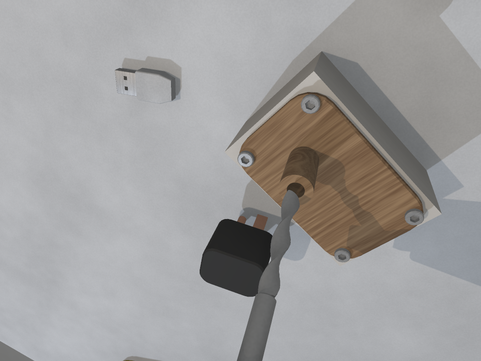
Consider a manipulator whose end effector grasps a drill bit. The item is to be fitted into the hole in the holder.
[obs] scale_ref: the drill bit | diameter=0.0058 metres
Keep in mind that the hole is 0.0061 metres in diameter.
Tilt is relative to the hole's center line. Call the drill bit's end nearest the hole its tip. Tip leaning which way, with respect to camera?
Toward the camera.
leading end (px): [293, 195]
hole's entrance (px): [295, 190]
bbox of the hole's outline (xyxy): [286, 182, 304, 198]
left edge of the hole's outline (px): [286, 188]
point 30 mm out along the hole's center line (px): [280, 247]
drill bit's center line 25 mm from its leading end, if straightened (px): [280, 243]
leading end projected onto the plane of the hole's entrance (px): [294, 191]
